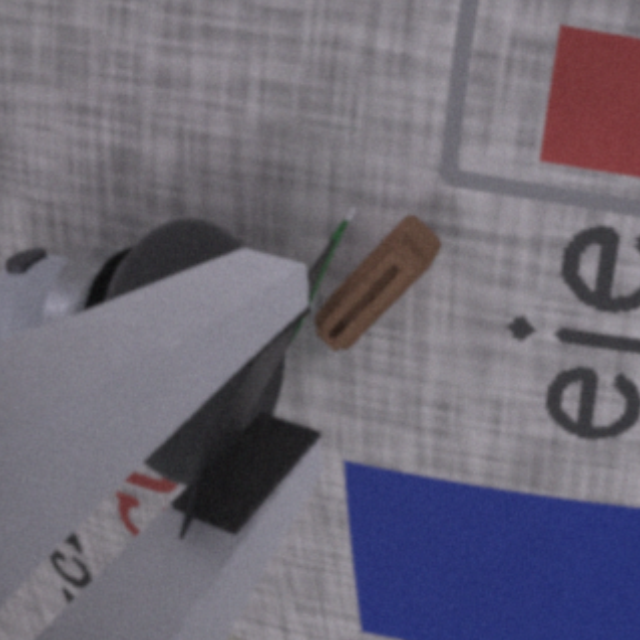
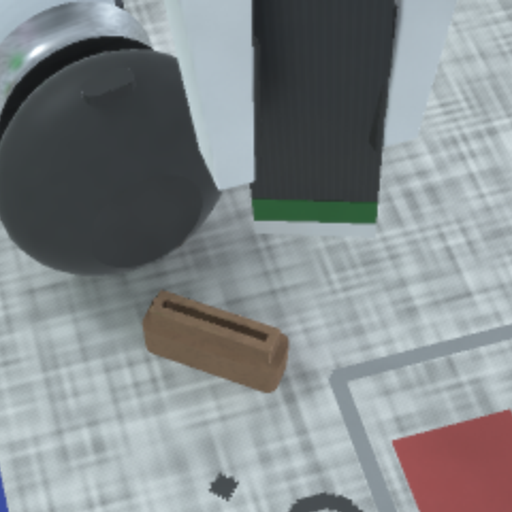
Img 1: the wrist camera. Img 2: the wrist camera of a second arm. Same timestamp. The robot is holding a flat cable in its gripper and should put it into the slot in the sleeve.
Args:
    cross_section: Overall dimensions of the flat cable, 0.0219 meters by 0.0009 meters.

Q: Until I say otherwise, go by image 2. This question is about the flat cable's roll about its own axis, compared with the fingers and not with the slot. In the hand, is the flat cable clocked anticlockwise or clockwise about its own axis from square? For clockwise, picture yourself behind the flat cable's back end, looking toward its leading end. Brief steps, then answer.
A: Across its leading end, its midline runs from (256, 231) to (375, 235)
Square in the fingers, that would run from (258, 252) to (371, 214)
So it's rolled about 25° clockwise
Answer: Clockwise

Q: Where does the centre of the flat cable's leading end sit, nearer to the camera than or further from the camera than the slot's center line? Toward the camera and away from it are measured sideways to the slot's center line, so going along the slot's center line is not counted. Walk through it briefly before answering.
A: Image 2: leading end at (315, 233), slot at (214, 319)
Image 1: leading end at (330, 260), slot at (362, 303)
Let g be the gap along the axis, d the offset away from image 2's camera, and s the offset to the right in image 2
s ≈ 18.5 mm
In image 2 it looks 15.0 mm out along the axis: 0.54 g + 0.84 d - 0.08 s = 15.0
In image 1 it looks -8.2 mm across the axis (right is positive): -0.98 d - 0.18 s = -8.2
Solving: g = 22.8 mm, d = 5.0 mm
Answer: Further

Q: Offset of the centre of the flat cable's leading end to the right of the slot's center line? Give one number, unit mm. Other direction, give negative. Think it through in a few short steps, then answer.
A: Leading end at (315, 233), slot at (214, 319)
Gap along the axis ≈ 22.6 mm
Pushed straight in, it lands at (305, 303)
Its miss has a component of 89.6 px to the right
Scale that way ≈ 4.85 px/mm
Offset = 89.6 / 4.85 = 18.5 mm
Answer: 18.5

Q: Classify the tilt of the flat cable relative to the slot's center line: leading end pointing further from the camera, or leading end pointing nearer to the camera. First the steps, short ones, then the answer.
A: If it were straight, the flat cable would be seen about 38° from end-on
It's seen about 35° from end-on
Its back end leans 38 - 35 = 3° nearer to the camera, so its leading end points further from the camera
Answer: Further

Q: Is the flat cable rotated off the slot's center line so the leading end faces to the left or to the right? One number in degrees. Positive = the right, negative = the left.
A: 6

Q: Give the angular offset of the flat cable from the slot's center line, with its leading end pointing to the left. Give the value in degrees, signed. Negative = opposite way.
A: -6

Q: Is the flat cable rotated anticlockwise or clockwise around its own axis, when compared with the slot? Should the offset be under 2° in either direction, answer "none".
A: Anticlockwise
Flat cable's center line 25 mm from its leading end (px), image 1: (273, 351)
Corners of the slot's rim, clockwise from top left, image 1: (394, 264), (400, 271), (333, 340), (326, 334)
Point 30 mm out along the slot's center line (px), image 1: (308, 384)
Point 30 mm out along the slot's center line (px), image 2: (212, 225)
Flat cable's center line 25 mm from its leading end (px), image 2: (312, 138)
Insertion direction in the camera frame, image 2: [0.02, 0.38, 0.93]
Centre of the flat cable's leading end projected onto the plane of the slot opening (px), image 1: (372, 212)
